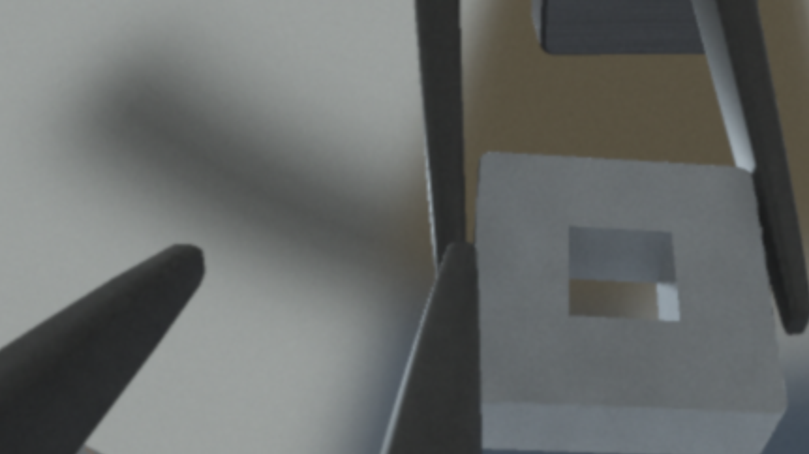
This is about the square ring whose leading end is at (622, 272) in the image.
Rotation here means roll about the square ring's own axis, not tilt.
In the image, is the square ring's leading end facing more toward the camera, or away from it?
toward

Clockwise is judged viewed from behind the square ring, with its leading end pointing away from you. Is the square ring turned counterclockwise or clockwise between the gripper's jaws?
counterclockwise
